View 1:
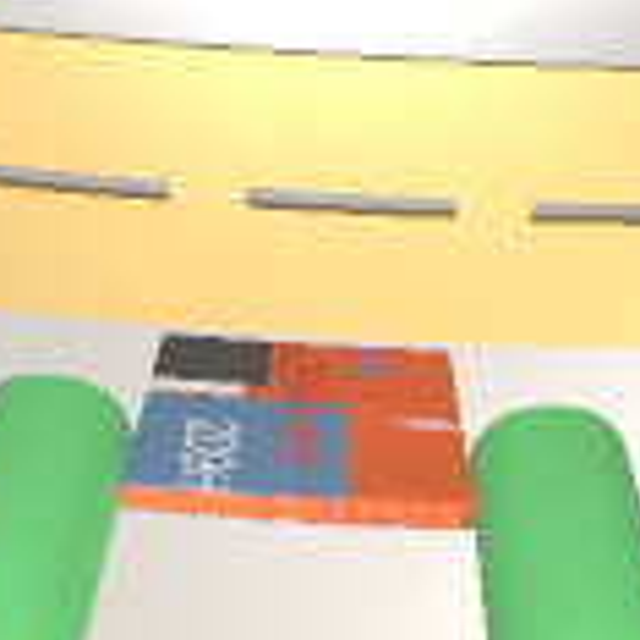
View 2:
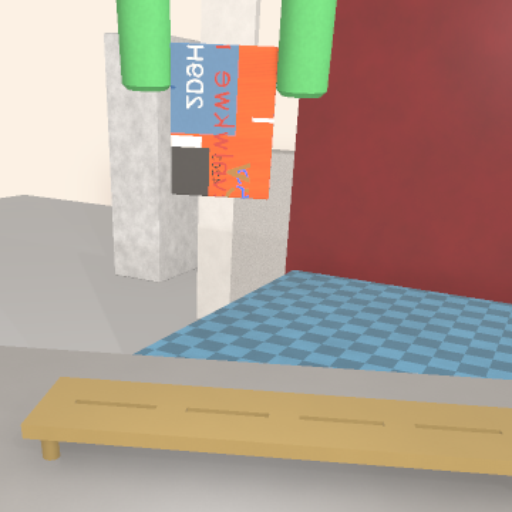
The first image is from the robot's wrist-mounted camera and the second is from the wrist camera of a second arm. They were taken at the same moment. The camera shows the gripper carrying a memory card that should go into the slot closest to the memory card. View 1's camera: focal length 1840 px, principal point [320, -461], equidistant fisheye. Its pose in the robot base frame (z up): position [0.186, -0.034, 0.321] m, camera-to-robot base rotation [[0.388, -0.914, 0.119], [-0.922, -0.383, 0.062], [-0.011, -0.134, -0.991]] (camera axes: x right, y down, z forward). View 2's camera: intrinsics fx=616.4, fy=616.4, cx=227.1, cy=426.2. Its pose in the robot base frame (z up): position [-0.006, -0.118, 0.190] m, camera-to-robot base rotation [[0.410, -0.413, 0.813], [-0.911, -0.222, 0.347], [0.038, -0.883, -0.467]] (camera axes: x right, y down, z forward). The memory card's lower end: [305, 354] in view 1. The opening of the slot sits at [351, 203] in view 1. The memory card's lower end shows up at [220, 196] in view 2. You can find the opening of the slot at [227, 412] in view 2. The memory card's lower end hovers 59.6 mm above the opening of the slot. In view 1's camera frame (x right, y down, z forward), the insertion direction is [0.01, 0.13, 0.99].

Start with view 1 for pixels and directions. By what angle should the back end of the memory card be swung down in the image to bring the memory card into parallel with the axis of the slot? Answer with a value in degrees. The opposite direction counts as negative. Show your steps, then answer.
Leading end at [305, 354]
30 mm back along its center line: [297, 498]
If it were straight, that would be at [297, 481]
The difference has a component of 17.2 px down in the image
At about 13.13 px/mm, that's 17.2 / 13.13 = 1.3 mm
Its back end leans asin(1.3 / 30) = 2° that way, so its leading end points up in the image
=> -2
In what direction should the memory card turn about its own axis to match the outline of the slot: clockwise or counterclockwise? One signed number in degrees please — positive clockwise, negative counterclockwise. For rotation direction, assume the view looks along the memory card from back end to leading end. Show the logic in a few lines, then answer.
Across its leading end, its midline runs from [163, 343] to [448, 361]
Matched to the slot, that would run from [163, 343] to [448, 361]
So it's rolled about 0°
=> 0
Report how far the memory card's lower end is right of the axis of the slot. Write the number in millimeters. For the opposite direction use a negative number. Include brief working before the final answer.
Leading end at [305, 354], slot at [351, 203]
Gap along the axis ≈ 59.6 mm
Pushed straight in, it lands at [315, 201]
Its miss has a component of 35.3 px left
Scale that way ≈ 8.66 px/mm
Offset = 35.3 / 8.66 = 4.1 mm
=> -4.1
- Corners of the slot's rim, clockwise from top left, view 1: [246, 186], [457, 198], [455, 219], [245, 207]
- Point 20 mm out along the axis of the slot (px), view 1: [351, 245]
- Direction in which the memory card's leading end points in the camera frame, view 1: [0.01, 0.09, 1.00]
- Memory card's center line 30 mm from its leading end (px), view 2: [224, 55]
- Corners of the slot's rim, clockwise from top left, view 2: [186, 407], [269, 413], [269, 417], [185, 411]
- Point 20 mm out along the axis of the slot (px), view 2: [230, 348]
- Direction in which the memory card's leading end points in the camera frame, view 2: [-0.04, 0.86, 0.51]
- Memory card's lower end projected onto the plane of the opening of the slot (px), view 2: [213, 411]
